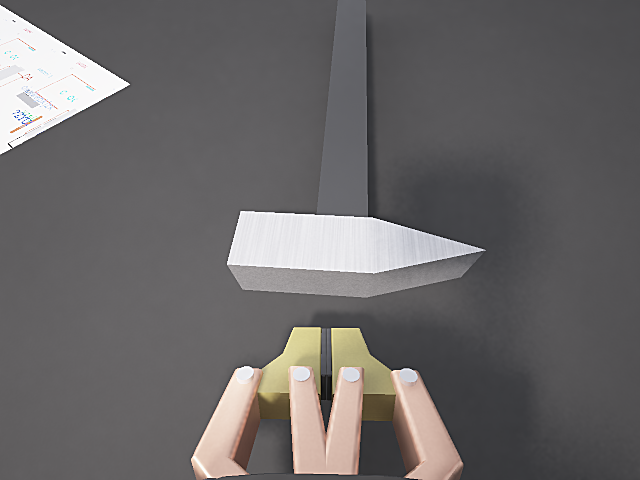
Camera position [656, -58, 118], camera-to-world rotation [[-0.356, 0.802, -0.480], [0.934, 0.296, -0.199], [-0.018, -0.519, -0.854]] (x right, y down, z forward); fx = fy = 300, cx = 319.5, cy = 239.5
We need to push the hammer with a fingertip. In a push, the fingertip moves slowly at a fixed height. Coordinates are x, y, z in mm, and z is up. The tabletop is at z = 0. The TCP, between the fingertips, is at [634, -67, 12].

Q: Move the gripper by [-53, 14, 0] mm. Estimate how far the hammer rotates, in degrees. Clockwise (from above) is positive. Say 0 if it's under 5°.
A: -20

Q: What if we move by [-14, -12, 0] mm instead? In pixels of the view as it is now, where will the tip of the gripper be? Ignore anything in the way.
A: [308, 292]

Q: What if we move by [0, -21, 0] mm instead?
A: [271, 318]

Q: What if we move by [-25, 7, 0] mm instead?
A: [366, 282]

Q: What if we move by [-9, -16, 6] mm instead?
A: [292, 295]

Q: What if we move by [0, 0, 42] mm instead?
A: [326, 295]

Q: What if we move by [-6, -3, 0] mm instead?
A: [324, 321]
